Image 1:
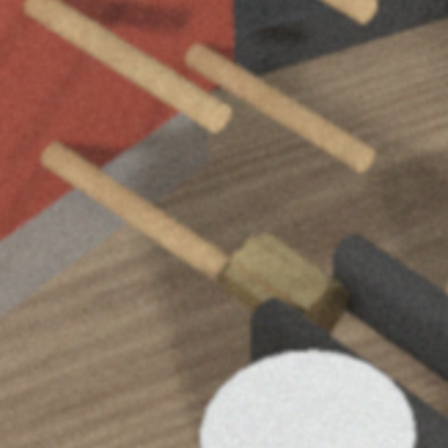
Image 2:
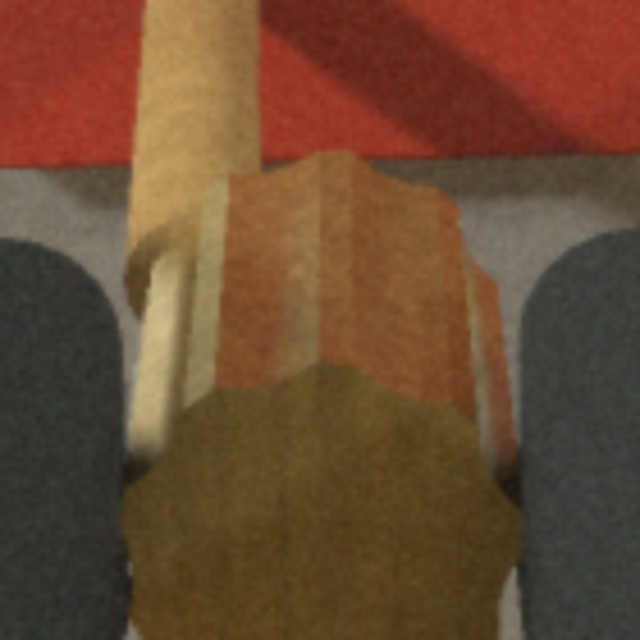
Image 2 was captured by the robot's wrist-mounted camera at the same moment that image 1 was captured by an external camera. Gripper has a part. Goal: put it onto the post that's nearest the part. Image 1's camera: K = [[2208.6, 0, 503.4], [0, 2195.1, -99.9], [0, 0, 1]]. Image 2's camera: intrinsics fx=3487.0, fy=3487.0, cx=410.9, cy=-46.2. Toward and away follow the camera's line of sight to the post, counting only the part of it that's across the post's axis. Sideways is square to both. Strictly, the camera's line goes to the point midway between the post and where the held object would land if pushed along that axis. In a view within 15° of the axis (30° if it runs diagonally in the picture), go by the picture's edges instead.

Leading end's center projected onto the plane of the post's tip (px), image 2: (321, 302)
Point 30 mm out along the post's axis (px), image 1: (336, 346)
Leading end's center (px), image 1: (248, 263)
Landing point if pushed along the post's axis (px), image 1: (244, 260)
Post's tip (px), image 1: (226, 271)
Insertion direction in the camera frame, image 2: [-0.05, -0.30, 0.95]
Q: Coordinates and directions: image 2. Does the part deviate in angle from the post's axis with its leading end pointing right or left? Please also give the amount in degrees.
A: Right, 1.5°
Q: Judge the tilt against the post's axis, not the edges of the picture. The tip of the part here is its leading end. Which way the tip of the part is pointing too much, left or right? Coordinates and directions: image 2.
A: It points too much to the right.
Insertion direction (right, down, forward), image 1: [-0.78, -0.41, 0.47]
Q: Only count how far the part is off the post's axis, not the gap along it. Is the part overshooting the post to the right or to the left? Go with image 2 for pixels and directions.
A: right
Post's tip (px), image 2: (193, 281)
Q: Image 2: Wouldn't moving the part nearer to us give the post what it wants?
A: Yes
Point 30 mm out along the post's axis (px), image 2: (183, 633)
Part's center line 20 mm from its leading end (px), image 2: (320, 536)
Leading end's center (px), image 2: (322, 313)
